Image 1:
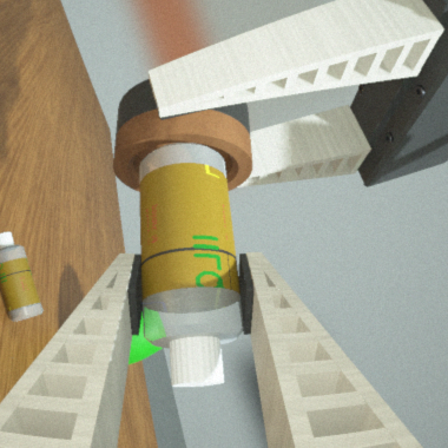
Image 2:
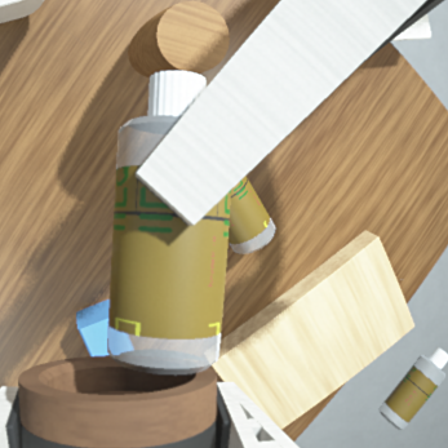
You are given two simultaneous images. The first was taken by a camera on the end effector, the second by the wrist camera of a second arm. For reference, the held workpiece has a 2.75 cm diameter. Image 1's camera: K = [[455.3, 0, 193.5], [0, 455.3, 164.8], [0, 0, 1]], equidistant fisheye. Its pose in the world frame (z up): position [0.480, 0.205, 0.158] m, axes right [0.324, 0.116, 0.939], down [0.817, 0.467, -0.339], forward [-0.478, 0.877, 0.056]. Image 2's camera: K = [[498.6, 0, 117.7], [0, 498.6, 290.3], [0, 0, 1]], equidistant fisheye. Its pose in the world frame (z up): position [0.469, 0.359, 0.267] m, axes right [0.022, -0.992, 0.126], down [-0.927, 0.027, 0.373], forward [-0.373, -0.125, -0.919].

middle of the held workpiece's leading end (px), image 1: (181, 163)
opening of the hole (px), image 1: (183, 170)
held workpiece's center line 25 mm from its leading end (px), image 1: (186, 234)
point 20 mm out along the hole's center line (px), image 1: (183, 224)
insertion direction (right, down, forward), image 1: [-0.01, -0.88, 0.47]
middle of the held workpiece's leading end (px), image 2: (162, 360)
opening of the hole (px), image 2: (117, 373)
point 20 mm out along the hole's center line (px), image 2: (115, 292)
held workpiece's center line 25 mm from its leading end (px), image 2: (169, 259)
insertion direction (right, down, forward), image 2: [0.02, 1.00, 0.06]
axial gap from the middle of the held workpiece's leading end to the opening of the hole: 0.003 m
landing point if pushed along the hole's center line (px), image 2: (162, 372)
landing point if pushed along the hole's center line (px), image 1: (181, 155)

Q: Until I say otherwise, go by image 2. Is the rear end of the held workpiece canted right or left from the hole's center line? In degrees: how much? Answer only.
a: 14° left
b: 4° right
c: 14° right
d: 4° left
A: b

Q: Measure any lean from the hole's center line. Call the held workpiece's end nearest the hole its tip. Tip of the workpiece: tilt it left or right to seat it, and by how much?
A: Right by 4°

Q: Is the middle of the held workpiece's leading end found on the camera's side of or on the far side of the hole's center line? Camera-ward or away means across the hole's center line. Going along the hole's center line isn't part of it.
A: far side

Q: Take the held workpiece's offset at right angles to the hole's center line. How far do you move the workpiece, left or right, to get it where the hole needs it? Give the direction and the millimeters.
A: 11 mm left

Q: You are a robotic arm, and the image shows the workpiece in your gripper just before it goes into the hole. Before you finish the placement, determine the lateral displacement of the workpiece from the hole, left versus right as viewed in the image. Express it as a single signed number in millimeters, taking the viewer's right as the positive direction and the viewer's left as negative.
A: +11 mm

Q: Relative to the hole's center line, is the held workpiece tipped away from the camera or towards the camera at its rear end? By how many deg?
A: 3° towards
